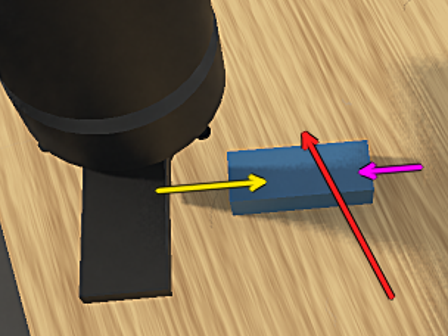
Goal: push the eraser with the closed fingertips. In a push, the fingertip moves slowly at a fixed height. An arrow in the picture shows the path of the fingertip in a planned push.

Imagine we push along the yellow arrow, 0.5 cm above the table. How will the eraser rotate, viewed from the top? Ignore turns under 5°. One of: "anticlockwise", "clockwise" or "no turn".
no turn
